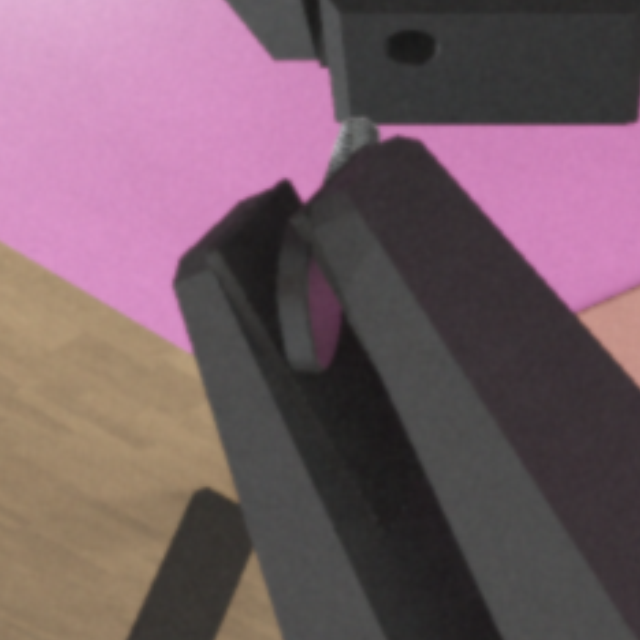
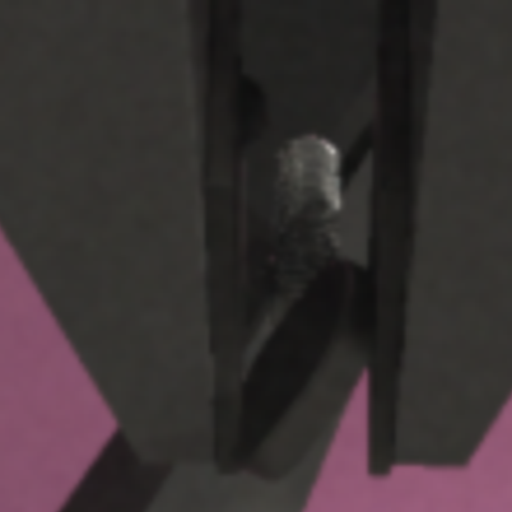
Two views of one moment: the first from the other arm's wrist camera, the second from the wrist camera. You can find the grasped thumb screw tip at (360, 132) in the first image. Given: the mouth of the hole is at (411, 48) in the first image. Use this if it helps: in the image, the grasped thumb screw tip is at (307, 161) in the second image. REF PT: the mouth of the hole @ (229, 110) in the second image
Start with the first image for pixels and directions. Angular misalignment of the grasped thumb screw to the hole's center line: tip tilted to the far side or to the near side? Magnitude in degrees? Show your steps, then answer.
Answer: If it were straight, the grasped thumb screw would be seen about 53° from end-on
It's seen about 41° from end-on
Its tail end leans 53 - 41 = 12° to the near side, so its tip points to the far side
=> 12° to the far side
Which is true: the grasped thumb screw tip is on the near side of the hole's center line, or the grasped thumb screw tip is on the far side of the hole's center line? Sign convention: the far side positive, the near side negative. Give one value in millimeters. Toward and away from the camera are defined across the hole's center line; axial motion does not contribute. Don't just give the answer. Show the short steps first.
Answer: The first image: tip at (360, 132), hole at (411, 48)
The second image: tip at (307, 161), hole at (229, 110)
Let g be the gap along the axis, d the offset away from the first image's camera, and s the offset to the right in the first image
s ≈ -4.3 mm
In the first image it looks 7.9 mm out along the axis: 0.76 g + 0.65 d + 0.01 s = 7.9
In the second image it looks 2.8 mm out along the axis: 0.32 g - 0.78 d - 0.54 s = 2.8
Solving: g = 8.1 mm, d = 2.7 mm
=> 2.7
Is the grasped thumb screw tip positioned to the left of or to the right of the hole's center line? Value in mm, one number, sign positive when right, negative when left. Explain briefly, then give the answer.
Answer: Tip at (360, 132), hole at (411, 48)
Gap along the axis ≈ 8.1 mm
Pushed straight in, it lands at (364, 64)
Its miss has a component of 45.4 px left
Scale that way ≈ 10.65 px/mm
Offset = 45.4 / 10.65 = 4.3 mm
=> -4.3
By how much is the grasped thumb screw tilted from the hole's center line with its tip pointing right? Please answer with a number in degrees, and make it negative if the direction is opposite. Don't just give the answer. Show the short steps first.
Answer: Tip at (360, 132)
20 mm back along its center line: (313, 286)
If it were straight, that would be at (349, 322)
The difference has a component of 36.8 px left
At about 12.11 px/mm, that's 36.8 / 12.11 = 3.0 mm
Its tail end leans asin(3.0 / 20) = 9° that way, so its tip points right
=> 9
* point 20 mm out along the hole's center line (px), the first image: (404, 226)
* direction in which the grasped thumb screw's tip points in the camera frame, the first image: [0.13, -0.63, 0.76]
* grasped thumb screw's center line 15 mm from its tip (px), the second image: (304, 309)
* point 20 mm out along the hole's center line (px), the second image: (223, 220)
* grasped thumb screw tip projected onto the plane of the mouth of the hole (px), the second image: (306, 119)
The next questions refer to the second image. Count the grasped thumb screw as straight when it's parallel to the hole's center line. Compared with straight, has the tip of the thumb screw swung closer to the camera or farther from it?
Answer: closer
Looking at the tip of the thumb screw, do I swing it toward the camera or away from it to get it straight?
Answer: Away
